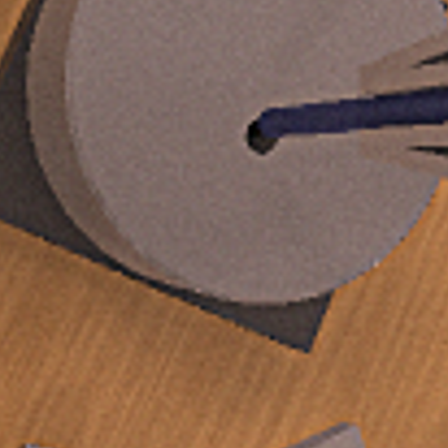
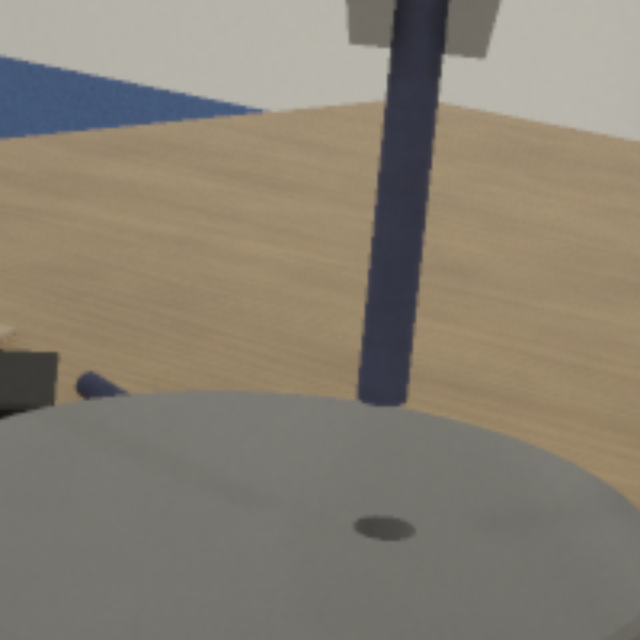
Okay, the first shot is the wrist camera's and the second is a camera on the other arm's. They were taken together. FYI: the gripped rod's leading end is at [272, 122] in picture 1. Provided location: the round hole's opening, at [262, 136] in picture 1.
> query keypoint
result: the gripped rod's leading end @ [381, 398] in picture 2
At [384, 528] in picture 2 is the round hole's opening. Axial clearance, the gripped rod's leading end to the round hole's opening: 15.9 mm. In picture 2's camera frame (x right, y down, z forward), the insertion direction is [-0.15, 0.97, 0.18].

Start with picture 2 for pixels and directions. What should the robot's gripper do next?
Shift the gripped rod 2.0 mm right and 6.3 mm farther from the camera. Then slide it straight in.
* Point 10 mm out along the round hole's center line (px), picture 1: [288, 136]
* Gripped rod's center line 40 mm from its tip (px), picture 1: [403, 110]
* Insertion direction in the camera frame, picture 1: [-0.40, -0.02, 0.92]
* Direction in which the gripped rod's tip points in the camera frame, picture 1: [-0.39, 0.00, 0.92]
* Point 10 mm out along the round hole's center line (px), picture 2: [396, 436]
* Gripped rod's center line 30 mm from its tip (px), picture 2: [412, 97]
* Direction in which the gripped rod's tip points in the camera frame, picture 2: [-0.13, 0.97, 0.20]
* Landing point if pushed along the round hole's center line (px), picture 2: [362, 550]
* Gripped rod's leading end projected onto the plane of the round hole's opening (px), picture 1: [230, 124]
